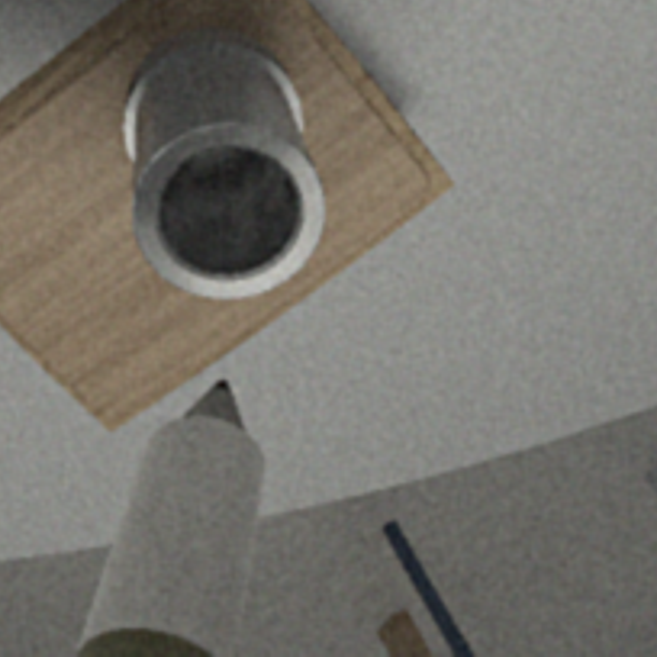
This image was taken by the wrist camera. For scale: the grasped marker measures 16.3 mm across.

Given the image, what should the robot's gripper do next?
Tilt the grasped marker's rear end 11.2° right, pivoting on its leading end. Shift the grasped marker 5.0 mm right and 12.9 mm closer to the camera. Then slide it straight in.
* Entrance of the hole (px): (229, 215)
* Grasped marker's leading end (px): (223, 382)
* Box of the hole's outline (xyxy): [158, 150, 299, 277]
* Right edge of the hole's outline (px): (299, 204)
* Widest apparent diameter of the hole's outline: 141 px
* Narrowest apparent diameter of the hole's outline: 126 px
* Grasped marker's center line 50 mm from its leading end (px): (165, 621)
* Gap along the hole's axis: 32.2 mm
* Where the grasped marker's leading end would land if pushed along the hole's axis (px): (210, 284)
